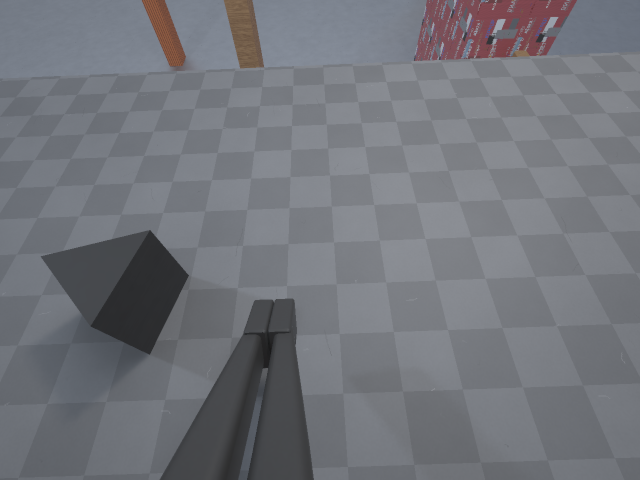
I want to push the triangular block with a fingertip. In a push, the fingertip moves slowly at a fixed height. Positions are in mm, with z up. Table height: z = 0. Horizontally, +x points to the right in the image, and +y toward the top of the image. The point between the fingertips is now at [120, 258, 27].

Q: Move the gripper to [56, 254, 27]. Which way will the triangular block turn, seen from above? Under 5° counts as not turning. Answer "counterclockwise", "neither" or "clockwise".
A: clockwise

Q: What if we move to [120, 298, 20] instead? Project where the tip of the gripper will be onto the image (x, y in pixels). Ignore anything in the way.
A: [285, 227]
